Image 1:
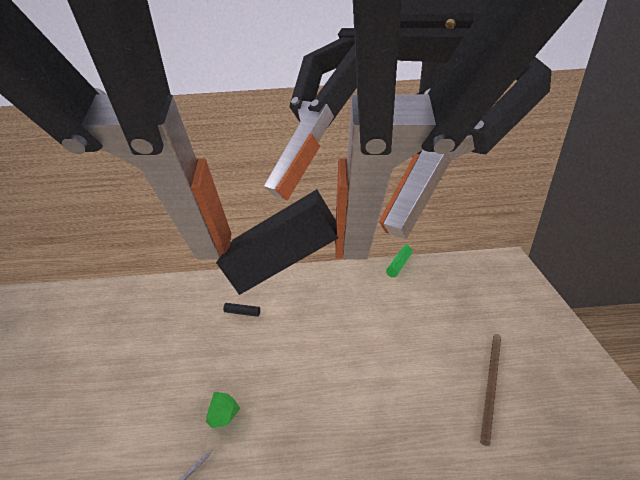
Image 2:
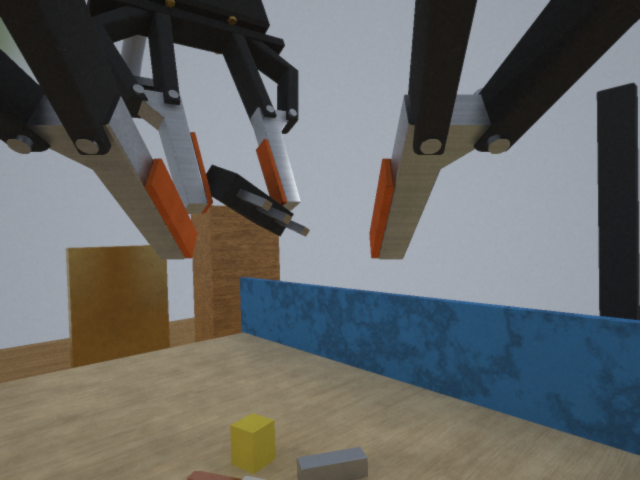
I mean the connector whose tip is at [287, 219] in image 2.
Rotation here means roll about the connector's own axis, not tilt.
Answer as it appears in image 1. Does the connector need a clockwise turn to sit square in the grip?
yes
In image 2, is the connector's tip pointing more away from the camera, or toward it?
toward
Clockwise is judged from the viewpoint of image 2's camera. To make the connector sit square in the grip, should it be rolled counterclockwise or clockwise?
counterclockwise
